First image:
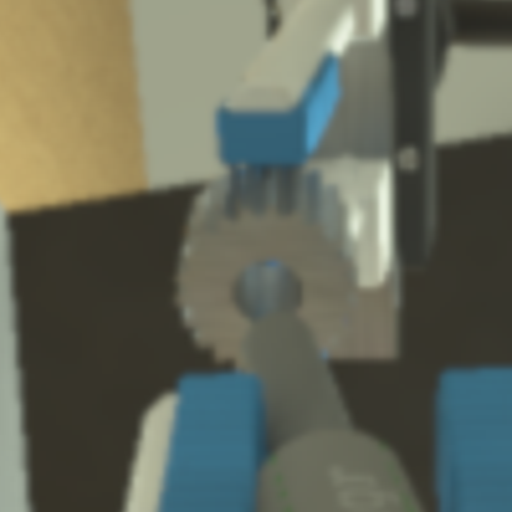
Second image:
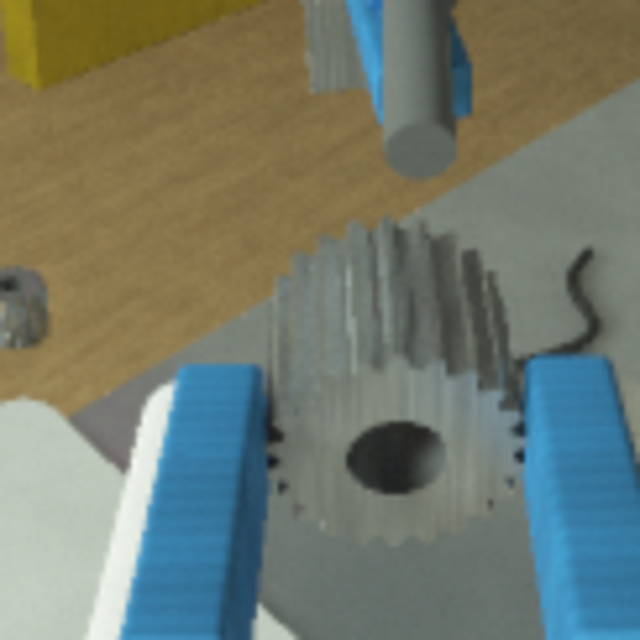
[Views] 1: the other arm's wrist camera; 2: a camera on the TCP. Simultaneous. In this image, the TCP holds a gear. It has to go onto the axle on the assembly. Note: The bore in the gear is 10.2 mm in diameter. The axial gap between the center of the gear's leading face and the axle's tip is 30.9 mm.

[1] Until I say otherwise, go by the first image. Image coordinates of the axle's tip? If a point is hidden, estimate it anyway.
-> [278, 347]

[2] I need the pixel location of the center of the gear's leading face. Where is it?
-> [268, 294]

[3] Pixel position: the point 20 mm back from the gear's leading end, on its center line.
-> [270, 242]

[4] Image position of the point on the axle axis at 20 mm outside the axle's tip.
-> [260, 290]

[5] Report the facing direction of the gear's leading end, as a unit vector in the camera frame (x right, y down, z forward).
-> [0.01, 0.54, -0.84]

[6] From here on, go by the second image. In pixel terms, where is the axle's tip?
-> [420, 151]

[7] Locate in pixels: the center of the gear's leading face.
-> [385, 316]

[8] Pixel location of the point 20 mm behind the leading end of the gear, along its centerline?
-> [395, 436]

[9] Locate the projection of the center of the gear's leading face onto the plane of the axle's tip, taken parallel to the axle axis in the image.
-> [383, 139]

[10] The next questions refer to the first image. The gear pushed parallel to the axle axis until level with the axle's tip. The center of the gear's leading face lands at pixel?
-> [298, 381]

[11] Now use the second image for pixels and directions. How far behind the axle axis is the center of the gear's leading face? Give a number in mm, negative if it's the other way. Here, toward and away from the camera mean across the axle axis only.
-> -2

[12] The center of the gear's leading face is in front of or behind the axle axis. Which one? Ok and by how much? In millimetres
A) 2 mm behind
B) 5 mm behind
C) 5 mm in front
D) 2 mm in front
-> D

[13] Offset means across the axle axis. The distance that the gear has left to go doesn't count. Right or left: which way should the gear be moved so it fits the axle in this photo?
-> right

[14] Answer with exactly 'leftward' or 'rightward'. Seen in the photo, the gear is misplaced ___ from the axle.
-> leftward

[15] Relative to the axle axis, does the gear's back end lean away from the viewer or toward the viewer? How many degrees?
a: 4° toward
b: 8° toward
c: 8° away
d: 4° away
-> b

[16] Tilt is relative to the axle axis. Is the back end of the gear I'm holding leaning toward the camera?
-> Yes.

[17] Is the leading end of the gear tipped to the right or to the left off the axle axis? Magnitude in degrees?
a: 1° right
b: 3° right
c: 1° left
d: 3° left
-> d
